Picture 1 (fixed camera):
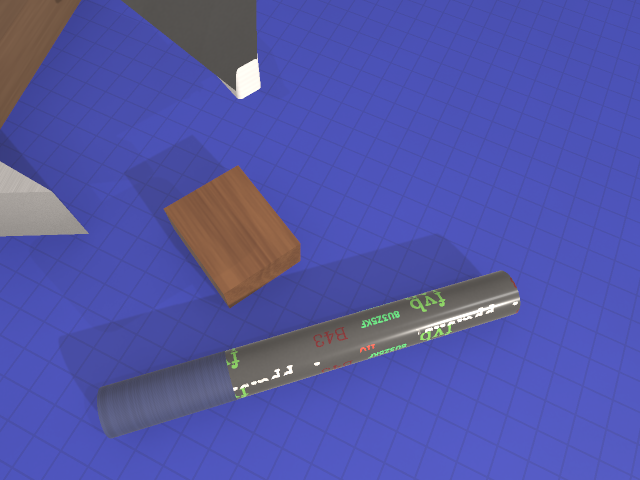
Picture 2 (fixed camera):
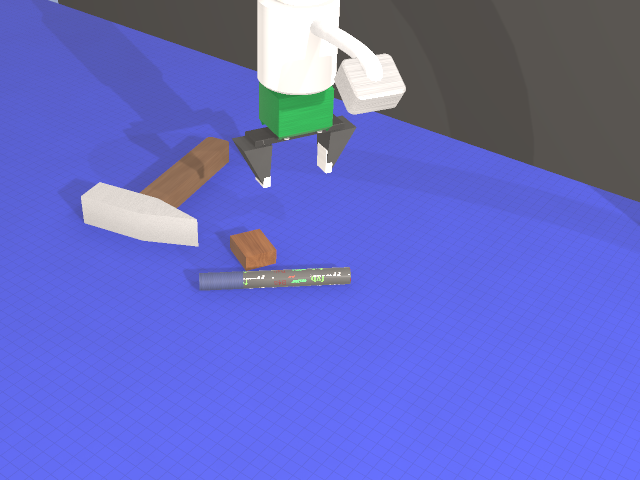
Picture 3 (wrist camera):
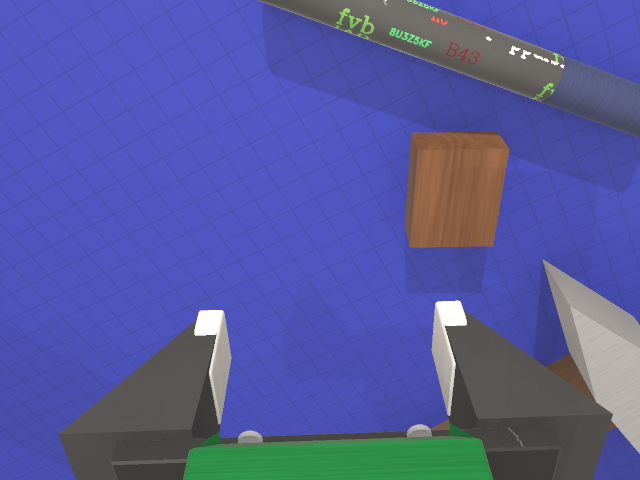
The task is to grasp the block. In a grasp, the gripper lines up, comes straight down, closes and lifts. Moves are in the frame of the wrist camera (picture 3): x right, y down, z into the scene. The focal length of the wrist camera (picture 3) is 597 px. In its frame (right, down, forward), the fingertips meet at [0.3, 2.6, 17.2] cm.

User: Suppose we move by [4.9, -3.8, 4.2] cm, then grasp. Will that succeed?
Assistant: No
